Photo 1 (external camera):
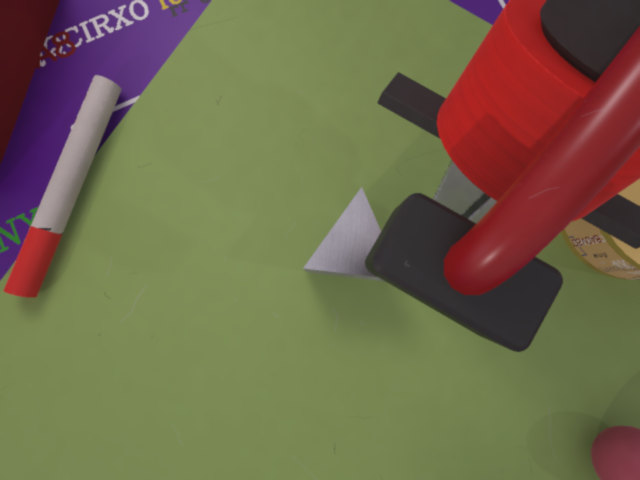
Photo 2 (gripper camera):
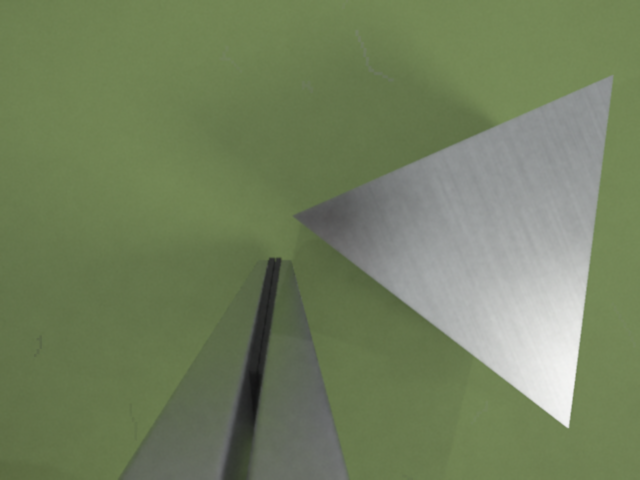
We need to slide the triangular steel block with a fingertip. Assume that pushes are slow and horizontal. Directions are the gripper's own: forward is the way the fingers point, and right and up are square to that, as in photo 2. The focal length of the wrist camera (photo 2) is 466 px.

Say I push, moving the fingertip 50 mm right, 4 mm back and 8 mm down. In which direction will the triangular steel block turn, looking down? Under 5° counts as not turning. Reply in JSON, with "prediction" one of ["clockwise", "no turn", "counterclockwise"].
{"prediction": "counterclockwise"}
